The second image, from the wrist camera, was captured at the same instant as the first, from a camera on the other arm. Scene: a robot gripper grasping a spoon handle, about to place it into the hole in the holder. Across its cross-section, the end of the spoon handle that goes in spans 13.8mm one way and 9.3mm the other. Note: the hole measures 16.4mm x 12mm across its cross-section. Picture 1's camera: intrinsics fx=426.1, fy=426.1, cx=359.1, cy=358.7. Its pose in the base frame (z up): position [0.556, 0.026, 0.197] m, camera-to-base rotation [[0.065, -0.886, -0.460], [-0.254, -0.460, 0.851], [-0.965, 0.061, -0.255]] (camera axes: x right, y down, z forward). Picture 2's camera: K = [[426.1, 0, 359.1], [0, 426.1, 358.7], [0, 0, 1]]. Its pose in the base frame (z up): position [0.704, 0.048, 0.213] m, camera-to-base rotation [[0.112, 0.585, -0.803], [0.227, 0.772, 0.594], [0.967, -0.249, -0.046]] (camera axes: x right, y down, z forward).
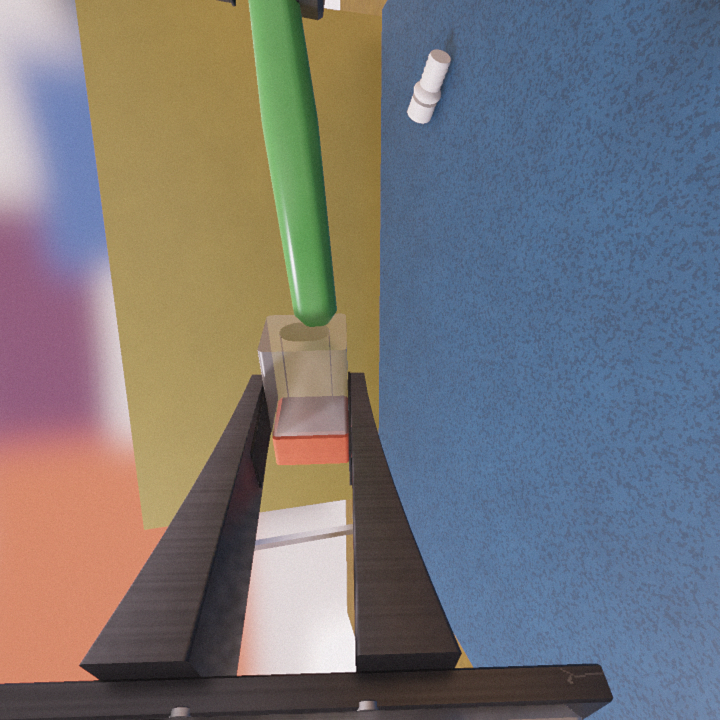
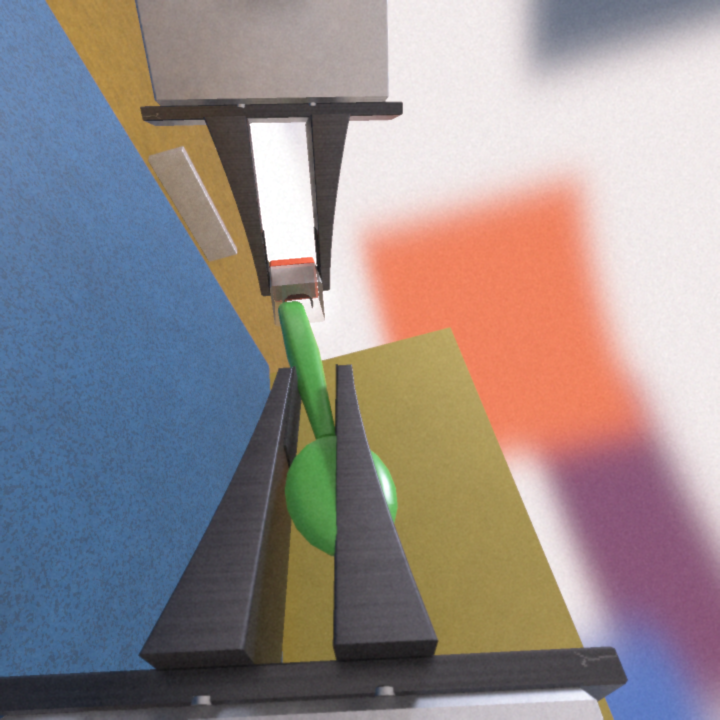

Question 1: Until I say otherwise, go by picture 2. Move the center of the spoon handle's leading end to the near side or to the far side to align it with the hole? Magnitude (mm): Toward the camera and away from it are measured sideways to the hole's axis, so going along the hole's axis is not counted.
far side, 0.5 mm
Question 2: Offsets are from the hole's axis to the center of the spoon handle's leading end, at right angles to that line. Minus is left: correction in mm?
4.3 mm
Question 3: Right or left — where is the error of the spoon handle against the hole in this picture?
Left
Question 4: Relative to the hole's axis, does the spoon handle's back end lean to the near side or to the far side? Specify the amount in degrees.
near side, 1°
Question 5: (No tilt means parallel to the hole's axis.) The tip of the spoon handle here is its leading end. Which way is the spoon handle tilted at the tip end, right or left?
Left
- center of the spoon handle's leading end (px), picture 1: (316, 322)
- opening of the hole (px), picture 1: (304, 331)
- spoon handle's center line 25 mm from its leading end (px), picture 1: (307, 247)
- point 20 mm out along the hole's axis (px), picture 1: (299, 274)
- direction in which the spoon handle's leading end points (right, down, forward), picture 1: [0.06, 0.81, 0.59]
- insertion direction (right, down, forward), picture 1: [0.00, 0.82, 0.57]
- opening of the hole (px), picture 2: (298, 304)
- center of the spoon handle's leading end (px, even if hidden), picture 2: (290, 307)
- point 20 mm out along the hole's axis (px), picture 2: (300, 319)
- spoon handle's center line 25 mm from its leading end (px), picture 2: (295, 325)
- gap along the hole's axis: 3.7 mm
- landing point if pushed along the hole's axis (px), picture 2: (290, 304)
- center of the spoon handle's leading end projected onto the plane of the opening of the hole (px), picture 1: (317, 331)
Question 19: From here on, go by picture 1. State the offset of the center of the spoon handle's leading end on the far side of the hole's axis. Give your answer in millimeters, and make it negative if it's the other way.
-0.8
